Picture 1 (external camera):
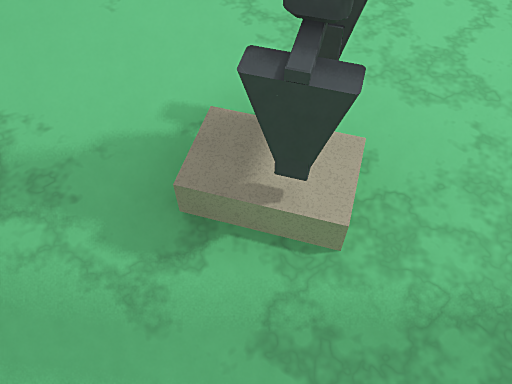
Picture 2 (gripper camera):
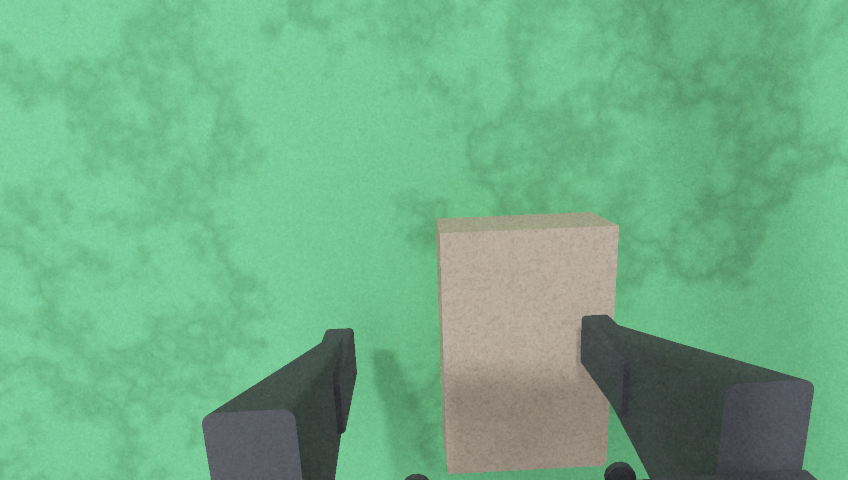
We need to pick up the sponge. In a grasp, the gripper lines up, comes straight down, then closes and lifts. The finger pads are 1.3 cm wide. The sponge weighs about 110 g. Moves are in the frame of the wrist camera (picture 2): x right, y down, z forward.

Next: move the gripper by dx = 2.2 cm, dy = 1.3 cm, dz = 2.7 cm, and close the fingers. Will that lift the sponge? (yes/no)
yes

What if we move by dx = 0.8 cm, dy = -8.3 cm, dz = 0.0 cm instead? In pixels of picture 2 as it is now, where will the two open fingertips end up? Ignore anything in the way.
[382, 82] and [607, 72]
